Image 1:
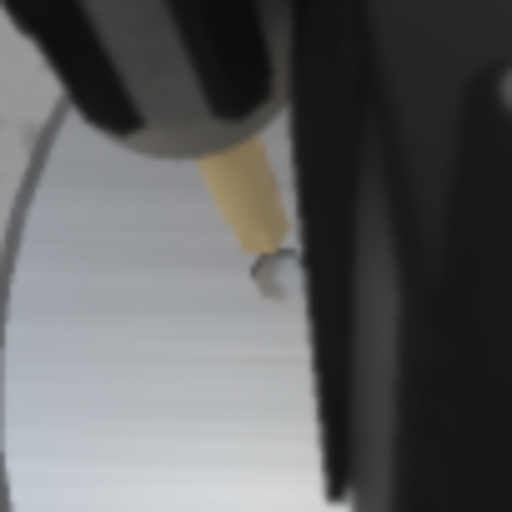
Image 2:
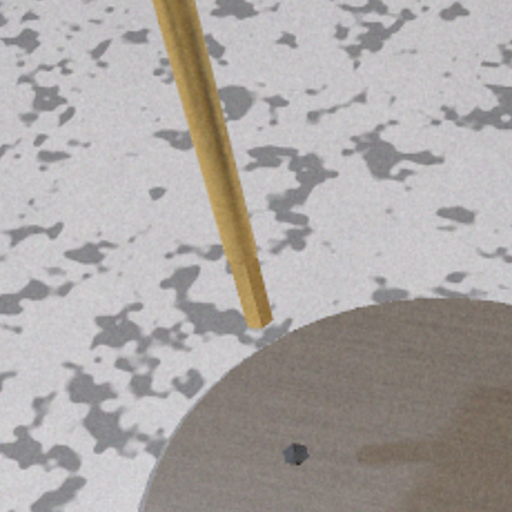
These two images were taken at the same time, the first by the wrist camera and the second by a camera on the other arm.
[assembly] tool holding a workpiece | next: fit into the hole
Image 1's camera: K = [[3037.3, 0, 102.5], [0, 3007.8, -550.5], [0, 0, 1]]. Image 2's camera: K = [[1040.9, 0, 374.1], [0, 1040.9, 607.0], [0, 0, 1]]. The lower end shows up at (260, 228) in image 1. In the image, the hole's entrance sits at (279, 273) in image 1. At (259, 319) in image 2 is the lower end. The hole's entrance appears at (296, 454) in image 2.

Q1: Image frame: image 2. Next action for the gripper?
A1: Swing the workpiece's tail end 3° to the right, pivoting on its lower end. Shift the workpiece 1.4 mm to the right and 0.5 mm further from the camera. Then guide it straight in.
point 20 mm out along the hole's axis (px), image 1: (278, 228)
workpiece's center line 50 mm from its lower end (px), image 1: (190, 55)
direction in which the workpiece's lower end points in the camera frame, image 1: [0.11, 0.39, 0.91]
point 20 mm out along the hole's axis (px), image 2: (278, 356)
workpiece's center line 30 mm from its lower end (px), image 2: (195, 82)
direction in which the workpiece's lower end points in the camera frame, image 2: [0.10, 0.48, 0.87]
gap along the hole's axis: 27.2 mm
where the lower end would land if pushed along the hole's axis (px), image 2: (286, 458)
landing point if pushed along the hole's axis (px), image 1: (263, 289)
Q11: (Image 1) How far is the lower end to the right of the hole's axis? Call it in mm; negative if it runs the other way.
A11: -1.1
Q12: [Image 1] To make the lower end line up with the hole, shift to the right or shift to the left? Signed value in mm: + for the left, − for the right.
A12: -1.1
